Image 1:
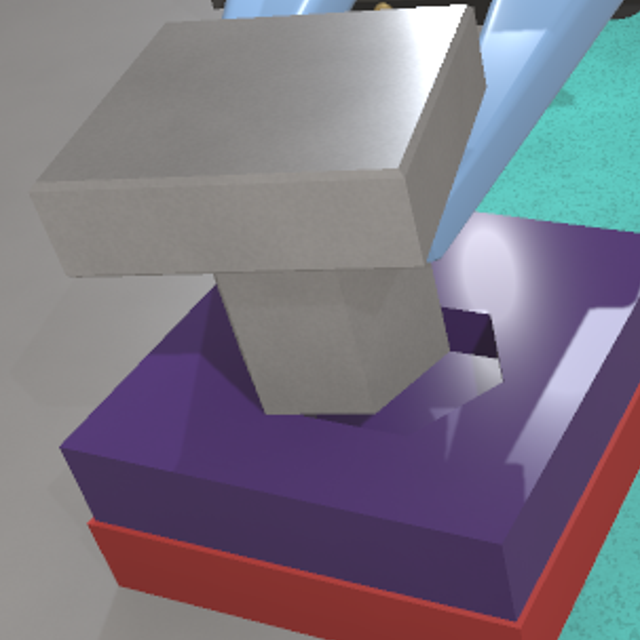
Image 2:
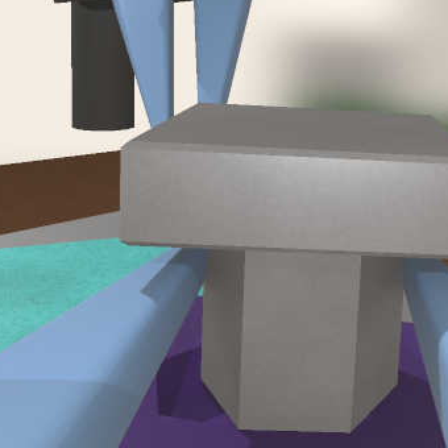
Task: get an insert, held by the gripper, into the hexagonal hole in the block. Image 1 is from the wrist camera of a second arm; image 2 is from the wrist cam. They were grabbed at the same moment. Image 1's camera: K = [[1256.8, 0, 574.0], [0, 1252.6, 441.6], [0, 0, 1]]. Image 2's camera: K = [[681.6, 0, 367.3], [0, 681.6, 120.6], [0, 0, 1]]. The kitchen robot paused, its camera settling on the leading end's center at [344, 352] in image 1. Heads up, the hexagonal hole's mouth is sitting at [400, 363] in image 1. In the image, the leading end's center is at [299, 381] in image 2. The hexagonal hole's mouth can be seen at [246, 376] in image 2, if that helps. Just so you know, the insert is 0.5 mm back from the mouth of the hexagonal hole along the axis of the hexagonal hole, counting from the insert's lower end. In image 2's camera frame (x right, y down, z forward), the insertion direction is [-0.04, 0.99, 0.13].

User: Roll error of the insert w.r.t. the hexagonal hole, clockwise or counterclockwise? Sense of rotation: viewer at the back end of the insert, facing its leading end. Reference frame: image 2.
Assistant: Counterclockwise

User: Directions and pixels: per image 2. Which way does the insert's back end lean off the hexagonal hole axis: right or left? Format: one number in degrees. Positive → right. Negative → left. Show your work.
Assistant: Leading end at [299, 381]
50 mm back along its center line: [311, 143]
If it were straight, that would be at [307, 143]
The difference has a component of 4.0 px right
At about 5.07 px/mm, that's 4.0 / 5.07 = 0.8 mm
Its back end leans asin(0.8 / 50) = 1° that way, so its leading end points left
=> 1

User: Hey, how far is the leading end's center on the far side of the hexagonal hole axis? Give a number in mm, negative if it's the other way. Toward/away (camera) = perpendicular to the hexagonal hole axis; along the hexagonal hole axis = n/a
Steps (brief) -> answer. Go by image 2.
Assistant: Image 2: leading end at [299, 381], hexagonal hole at [246, 376]
Image 1: leading end at [344, 352], hexagonal hole at [400, 363]
Let g be the gap along the axis, d the offset away from image 2's camera, and s the offset to the right in image 2
s ≈ 11.0 mm
In image 2 it looks -1.4 mm out along the axis: 0.88 g + 0.47 d - 0.02 s = -1.4
In image 1 it looks 4.2 mm out along the axis: 0.8 g - 0.58 d + 0.17 s = 4.2
Solving: g = 0.5 mm, d = -3.4 mm
=> -3.4

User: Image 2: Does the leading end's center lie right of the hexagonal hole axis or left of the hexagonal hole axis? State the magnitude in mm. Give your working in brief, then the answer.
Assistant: Leading end at [299, 381], hexagonal hole at [246, 376]
Gap along the axis ≈ 0.5 mm
Pushed straight in, it lands at [299, 383]
Its miss has a component of 53.3 px right
Scale that way ≈ 4.84 px/mm
Offset = 53.3 / 4.84 = 11.0 mm
=> Right, 11.0 mm
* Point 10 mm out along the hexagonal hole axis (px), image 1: [390, 319]
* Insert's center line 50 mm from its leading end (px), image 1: [273, 108]
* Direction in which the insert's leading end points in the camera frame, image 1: [0.11, 0.74, 0.66]
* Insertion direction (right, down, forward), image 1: [0.09, 0.74, 0.67]
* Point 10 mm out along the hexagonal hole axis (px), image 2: [247, 331]
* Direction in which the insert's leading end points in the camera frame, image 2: [-0.06, 0.99, 0.13]
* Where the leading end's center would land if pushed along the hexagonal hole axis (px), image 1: [345, 354]
